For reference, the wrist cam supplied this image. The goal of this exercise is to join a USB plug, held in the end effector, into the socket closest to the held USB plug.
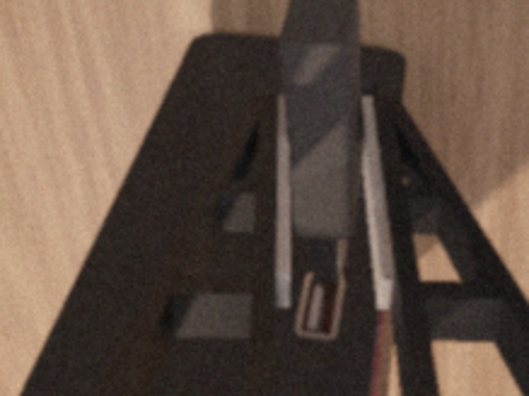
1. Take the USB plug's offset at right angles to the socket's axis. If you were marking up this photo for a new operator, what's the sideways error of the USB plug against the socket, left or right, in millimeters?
Right, 1 mm
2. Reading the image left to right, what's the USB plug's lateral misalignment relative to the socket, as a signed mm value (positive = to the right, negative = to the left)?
+1 mm
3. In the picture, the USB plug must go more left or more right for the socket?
More left
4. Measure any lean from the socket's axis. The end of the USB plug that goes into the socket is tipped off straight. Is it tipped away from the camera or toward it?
away
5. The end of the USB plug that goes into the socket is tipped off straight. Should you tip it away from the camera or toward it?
toward
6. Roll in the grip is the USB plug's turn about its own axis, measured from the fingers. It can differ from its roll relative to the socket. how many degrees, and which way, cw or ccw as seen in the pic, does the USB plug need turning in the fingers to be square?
9° ccw
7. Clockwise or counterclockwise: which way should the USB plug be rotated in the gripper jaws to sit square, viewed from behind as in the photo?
Counterclockwise
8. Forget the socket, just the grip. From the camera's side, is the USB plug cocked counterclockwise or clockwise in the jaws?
clockwise
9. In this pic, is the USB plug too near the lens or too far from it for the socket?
Too near
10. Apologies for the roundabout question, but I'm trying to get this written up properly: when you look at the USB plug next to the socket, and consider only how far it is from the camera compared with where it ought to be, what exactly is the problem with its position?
It's too close to the camera
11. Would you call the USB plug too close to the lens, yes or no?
Yes
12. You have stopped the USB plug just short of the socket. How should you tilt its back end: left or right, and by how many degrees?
Right, 3°
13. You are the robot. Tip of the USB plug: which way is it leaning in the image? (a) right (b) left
a
